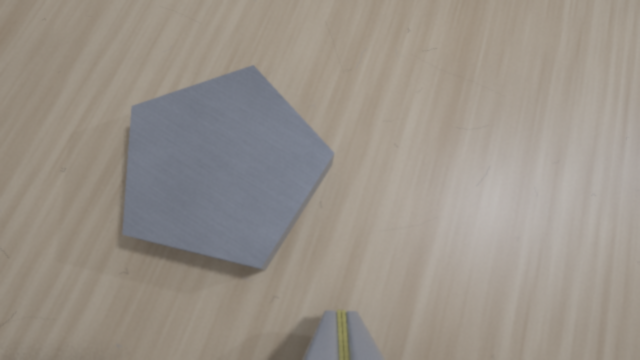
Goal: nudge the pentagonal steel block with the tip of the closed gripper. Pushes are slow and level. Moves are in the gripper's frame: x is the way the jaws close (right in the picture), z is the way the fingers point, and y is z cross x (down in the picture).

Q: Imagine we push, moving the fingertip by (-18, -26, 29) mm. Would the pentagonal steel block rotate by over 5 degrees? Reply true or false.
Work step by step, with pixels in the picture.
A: The push goes from (339, 319) to (286, 195).
In the picture, it goes mostly up.
The center of mass is at (225, 166).
The push's line passes right of the center of mass.
Pushing up, right of the center of mass, turns it counterclockwise.
Answer: true
